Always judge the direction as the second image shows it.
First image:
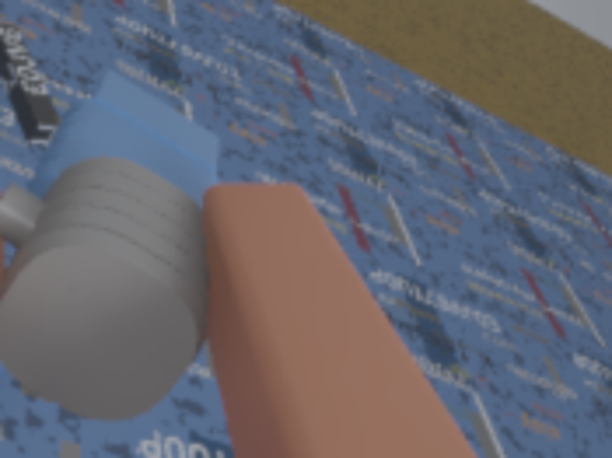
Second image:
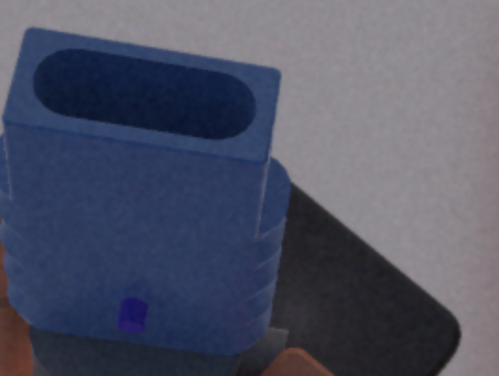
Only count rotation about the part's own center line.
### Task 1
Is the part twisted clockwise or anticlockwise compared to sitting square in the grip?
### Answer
Anticlockwise
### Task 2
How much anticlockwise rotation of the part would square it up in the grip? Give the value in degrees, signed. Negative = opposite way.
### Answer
-31
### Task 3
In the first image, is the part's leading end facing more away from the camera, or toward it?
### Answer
Away
